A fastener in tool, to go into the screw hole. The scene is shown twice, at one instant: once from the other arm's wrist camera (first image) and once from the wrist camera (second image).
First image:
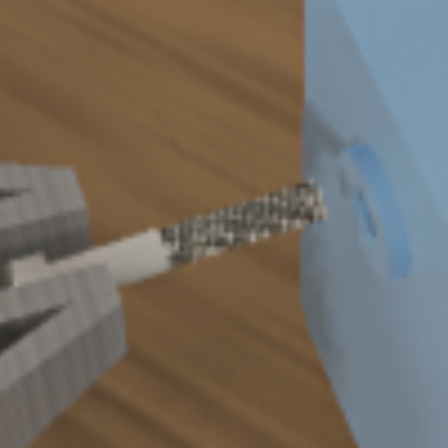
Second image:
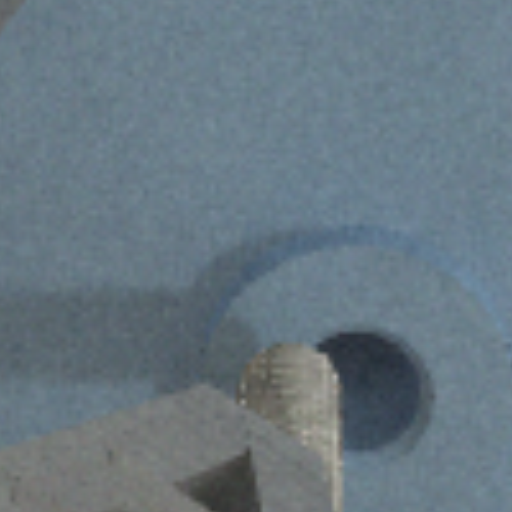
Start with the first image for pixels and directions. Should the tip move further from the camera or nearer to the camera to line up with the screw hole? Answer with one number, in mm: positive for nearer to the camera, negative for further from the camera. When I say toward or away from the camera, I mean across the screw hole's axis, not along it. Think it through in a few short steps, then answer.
The first image: tip at (319, 199), screw hole at (363, 215)
The second image: tip at (288, 389), screw hole at (356, 397)
Let g be the gap along the axis, d the offset away from the first image's camera, and s the offset downward in the first image
s ≈ -2.8 mm
In the first image it looks 3.5 mm out along the axis: 0.98 g + 0.22 d = 3.5
In the second image it looks -2.6 mm across the axis (right is positive): -0.91 d + 0.42 s = -2.6
Solving: g = 3.2 mm, d = 1.6 mm
So: 1.6
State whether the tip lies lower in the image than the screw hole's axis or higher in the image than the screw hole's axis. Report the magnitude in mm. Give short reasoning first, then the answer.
Tip at (319, 199), screw hole at (363, 215)
Gap along the axis ≈ 3.2 mm
Pushed straight in, it lands at (350, 188)
Its miss has a component of 30.6 px toward the top of the picture
Scale that way ≈ 10.9 px/mm
Offset = 30.6 / 10.9 = 2.8 mm
So: Higher, 2.8 mm
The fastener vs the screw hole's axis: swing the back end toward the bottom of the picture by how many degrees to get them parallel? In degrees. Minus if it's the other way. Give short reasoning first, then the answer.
Tip at (319, 199)
10 mm back along its center line: (219, 231)
If it were straight, that would be at (220, 234)
The difference has a component of 3.3 px toward the top of the picture
At about 11.03 px/mm, that's 3.3 / 11.03 = 0.3 mm
Its back end leans asin(0.3 / 10) = 2° that way, so its tip points toward the bottom of the picture
So: 2
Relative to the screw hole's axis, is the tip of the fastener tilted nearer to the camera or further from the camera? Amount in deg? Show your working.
If it were straight, the fastener would be seen about 78° from end-on
It's seen about 77° from end-on
Its back end leans 78 - 77 = 1° nearer to the camera, so its tip points further from the camera
So: Further, 1 degree
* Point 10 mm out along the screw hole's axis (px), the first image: (265, 251)
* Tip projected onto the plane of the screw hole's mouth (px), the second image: (290, 353)
